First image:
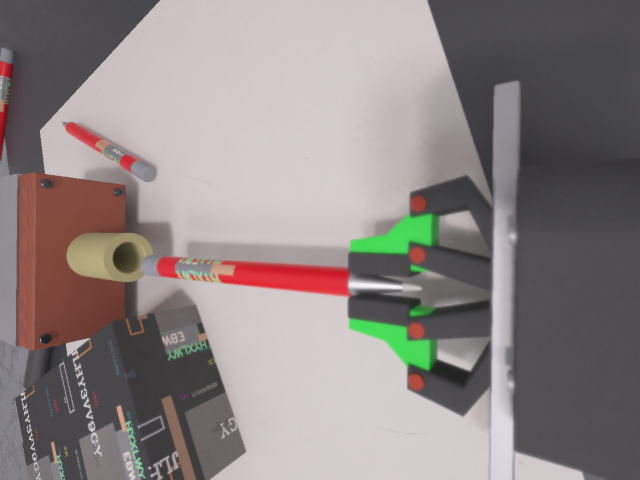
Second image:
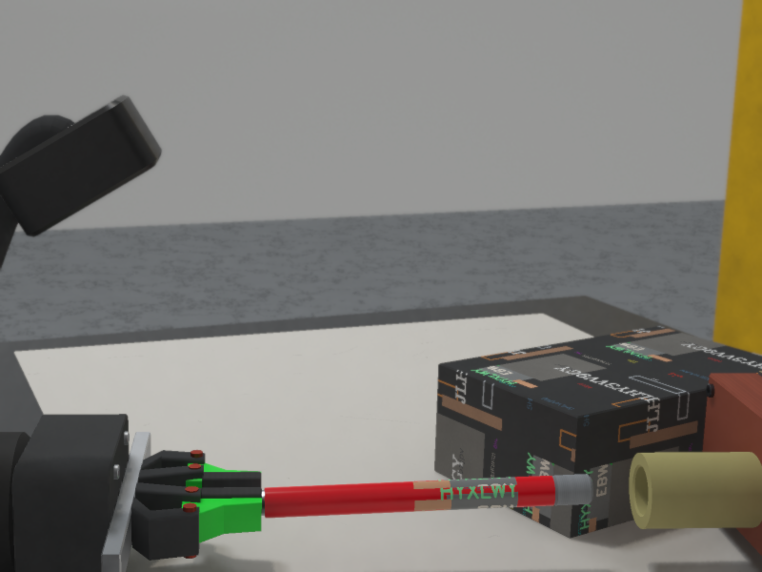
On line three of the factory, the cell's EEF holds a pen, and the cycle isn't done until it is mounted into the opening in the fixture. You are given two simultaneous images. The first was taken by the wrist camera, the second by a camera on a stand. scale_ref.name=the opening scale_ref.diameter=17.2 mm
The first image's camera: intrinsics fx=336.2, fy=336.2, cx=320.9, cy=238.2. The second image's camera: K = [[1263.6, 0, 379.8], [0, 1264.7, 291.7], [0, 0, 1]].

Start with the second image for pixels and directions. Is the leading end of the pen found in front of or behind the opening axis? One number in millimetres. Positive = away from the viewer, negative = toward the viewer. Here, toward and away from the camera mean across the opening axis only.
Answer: 3.2
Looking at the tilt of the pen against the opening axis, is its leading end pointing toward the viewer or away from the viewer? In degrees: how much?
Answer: Toward, 0.8 deg
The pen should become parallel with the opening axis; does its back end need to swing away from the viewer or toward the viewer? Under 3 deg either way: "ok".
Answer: ok
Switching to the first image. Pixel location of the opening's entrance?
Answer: [129, 257]
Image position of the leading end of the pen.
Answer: [149, 265]
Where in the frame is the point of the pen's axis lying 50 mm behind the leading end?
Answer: [217, 270]
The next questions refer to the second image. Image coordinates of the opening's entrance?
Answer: [640, 490]
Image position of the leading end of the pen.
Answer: [590, 488]
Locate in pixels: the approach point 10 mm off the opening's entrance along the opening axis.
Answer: [613, 490]
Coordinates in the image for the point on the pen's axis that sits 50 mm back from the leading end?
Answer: [453, 494]
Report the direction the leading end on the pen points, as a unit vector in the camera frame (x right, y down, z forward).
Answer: [1.00, -0.03, 0.09]
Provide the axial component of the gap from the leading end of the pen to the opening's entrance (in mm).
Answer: 17.5 mm
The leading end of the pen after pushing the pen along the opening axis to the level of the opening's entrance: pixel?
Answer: [637, 488]
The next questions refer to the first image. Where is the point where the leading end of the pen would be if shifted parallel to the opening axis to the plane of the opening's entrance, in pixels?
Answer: [130, 263]
